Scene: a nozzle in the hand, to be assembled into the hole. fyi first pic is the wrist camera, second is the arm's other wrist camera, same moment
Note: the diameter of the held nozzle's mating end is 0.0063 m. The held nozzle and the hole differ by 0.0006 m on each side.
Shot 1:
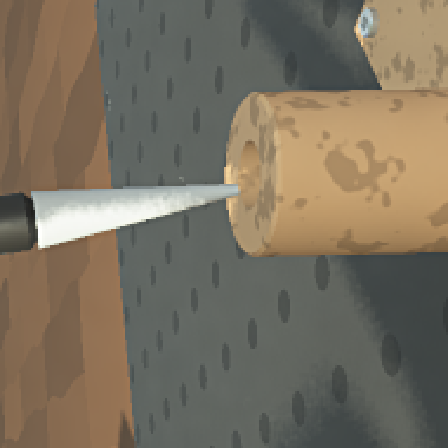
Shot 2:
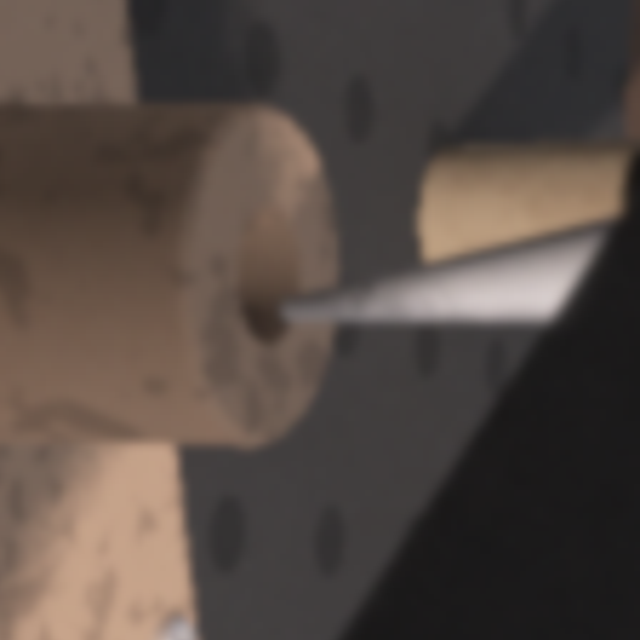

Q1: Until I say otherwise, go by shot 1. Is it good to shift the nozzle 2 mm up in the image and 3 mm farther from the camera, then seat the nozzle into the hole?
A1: No. Tilt the nozzle's tail end 7° up in the image and 4° closer to the camera, pivoting on its tip. Then make that move, and guide it straight in.
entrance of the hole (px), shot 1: [249, 175]
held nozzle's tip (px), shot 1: [237, 189]
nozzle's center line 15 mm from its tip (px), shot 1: [98, 210]
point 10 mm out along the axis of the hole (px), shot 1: [159, 177]
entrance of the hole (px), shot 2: [269, 275]
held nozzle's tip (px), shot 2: [287, 309]
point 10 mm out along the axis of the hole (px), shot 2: [455, 276]
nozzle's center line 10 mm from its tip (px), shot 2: [471, 285]
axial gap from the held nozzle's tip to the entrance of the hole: 2 mm
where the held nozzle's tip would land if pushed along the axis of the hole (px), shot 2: [244, 308]
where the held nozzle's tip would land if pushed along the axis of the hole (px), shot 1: [258, 189]
